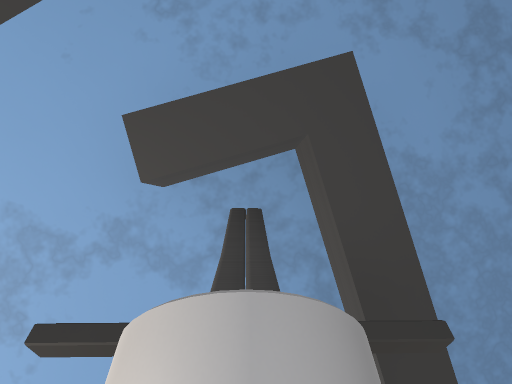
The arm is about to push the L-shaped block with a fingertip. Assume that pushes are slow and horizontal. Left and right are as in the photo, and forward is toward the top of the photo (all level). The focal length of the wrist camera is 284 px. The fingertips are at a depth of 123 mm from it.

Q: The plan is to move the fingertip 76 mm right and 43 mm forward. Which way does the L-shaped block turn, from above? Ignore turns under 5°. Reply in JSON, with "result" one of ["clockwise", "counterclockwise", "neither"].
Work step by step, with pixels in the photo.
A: The push goes from [246, 212] to [415, 115].
In the photo, it goes mostly right.
The center of mass is at [312, 194].
The push's line passes above the center of mass.
Pushing right, above the center of mass, turns it clockwise.
Answer: {"result": "clockwise"}
